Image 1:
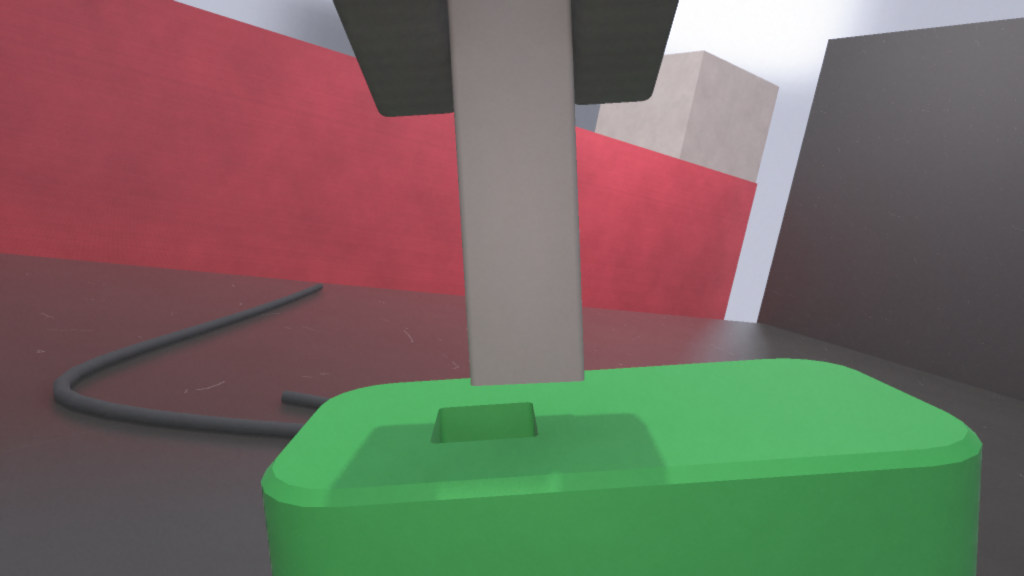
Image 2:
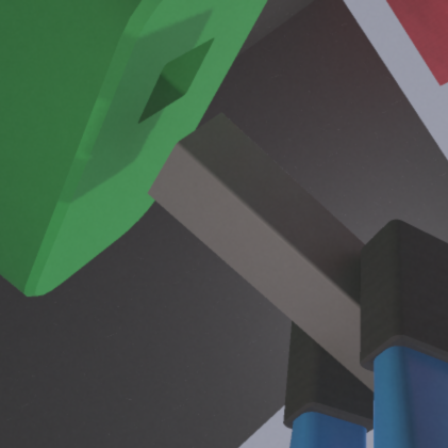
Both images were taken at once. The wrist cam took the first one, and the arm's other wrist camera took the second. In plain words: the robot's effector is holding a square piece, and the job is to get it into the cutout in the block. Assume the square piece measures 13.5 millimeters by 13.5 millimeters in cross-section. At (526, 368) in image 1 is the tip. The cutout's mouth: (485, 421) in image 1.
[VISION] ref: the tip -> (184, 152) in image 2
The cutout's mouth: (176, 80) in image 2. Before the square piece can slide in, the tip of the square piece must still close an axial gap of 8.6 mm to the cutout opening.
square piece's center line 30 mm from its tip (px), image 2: (317, 272)
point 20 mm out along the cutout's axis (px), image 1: (475, 278)

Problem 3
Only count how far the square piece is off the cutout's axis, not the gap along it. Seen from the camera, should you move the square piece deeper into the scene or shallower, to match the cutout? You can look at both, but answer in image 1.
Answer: Deeper
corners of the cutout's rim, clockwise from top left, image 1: (439, 407), (532, 401), (538, 436), (429, 443)
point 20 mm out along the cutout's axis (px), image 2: (267, 163)
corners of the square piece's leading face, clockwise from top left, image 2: (176, 142), (222, 111), (191, 161), (146, 194)
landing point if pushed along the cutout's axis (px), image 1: (530, 432)

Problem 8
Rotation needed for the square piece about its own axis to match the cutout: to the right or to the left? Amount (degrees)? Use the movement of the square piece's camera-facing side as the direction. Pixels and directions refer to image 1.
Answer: right, 2°
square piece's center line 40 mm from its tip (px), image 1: (511, 43)
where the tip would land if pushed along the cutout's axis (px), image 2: (144, 117)

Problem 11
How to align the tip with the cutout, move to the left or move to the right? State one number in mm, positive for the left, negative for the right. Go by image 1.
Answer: 6.0

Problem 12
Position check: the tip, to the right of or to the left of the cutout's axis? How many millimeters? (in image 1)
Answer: right, 6.0 mm
